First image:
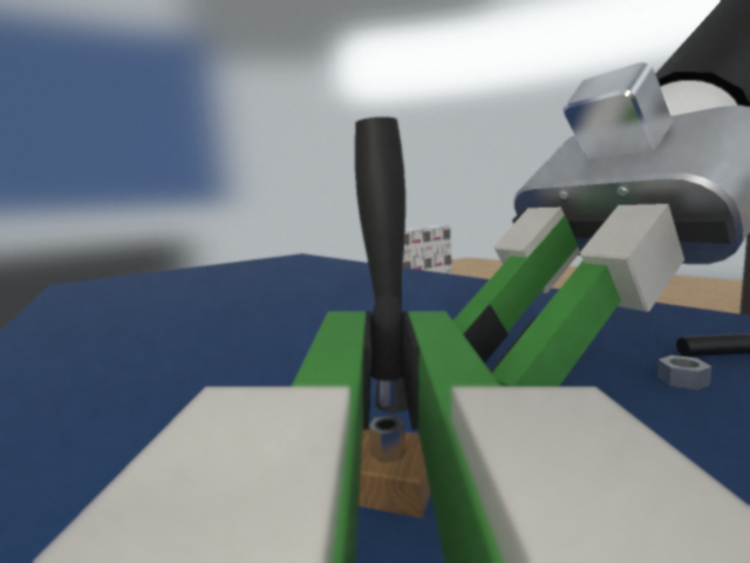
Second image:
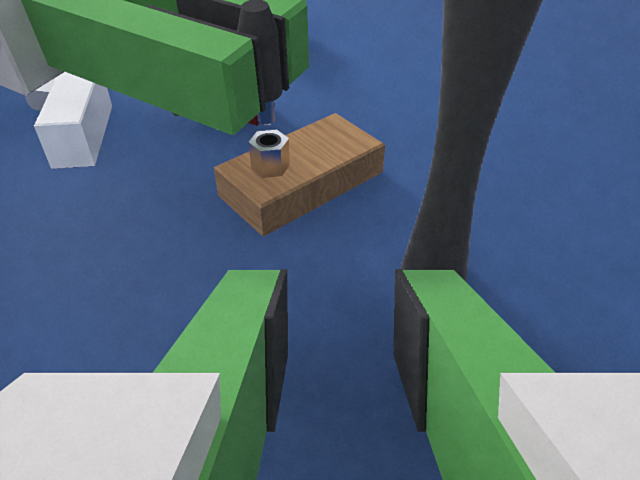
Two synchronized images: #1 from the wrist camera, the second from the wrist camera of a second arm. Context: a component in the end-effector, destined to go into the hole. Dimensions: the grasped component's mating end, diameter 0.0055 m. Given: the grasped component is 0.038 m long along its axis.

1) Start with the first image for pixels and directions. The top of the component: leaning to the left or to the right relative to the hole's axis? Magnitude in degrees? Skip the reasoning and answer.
right, 4 degrees
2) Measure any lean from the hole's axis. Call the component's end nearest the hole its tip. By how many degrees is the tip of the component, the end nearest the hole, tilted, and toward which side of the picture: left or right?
4° to the left
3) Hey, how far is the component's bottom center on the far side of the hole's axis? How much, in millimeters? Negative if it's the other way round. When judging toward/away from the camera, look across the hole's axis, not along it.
0
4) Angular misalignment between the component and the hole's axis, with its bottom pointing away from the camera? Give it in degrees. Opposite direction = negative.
-1
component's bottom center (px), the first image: (386, 404)
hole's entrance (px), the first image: (386, 424)
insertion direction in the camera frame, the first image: [0.07, 0.98, 0.18]
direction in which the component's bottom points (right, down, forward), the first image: [0.00, 0.99, 0.16]
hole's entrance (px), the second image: (268, 140)
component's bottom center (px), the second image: (266, 121)
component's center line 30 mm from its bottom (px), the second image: (257, 34)
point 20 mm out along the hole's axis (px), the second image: (264, 85)
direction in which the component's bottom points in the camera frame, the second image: [0.01, 0.68, 0.73]
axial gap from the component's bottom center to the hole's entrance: 8 mm
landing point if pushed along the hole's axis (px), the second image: (268, 141)
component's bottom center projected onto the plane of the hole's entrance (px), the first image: (388, 423)
